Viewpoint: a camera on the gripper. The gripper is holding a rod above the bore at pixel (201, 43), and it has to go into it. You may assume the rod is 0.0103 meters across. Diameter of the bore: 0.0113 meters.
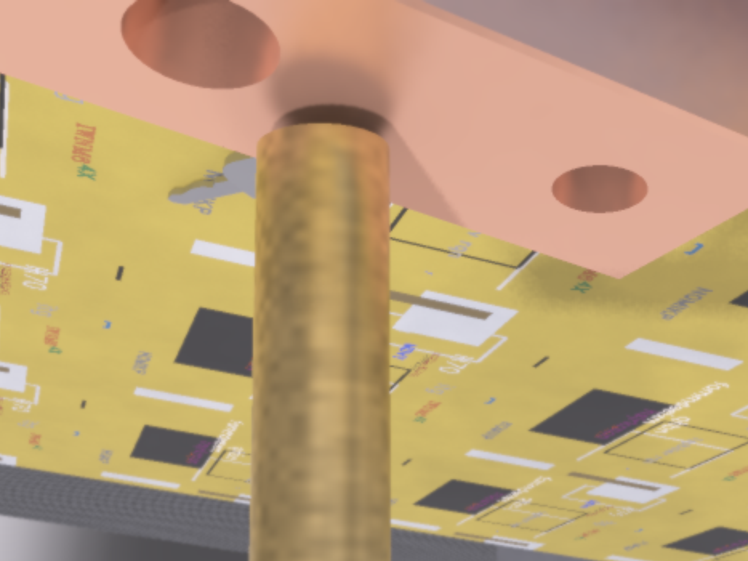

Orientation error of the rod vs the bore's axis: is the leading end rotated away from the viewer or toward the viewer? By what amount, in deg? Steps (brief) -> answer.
If it were straight, the rod would be seen about 59° from end-on
It's seen about 69° from end-on
Its back end leans 69 - 59 = 10° away from the viewer, so its leading end points toward the viewer
Answer: toward, 10°
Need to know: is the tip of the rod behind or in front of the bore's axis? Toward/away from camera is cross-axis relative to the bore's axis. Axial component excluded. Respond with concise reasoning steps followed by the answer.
Leading end at [323, 149], bore at [201, 43]
Gap along the axis ≈ 2.2 mm
Pushed straight in, it lands at [326, 124]
Its miss has a component of 57.9 px away from the viewer
Scale that way ≈ 7.54 px/mm
Offset = 57.9 / 7.54 = 7.7 mm
Answer: behind
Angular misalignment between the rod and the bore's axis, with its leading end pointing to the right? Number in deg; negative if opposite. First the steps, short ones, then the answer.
Leading end at [323, 149]
30 mm back along its center line: [320, 541]
If it were straight, that would be at [275, 529]
The difference has a component of 51.4 px to the right
At about 14.13 px/mm, that's 51.4 / 14.13 = 3.6 mm
Its back end leans asin(3.6 / 30) = 7° that way, so its leading end points to the left
Answer: -7
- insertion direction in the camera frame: [0.09, -0.94, 0.34]
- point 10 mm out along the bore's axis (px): [179, 166]
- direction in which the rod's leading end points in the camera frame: [-0.01, -0.98, 0.17]
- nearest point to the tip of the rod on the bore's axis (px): [196, 69]
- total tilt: 11°
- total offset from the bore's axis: 12.6 mm
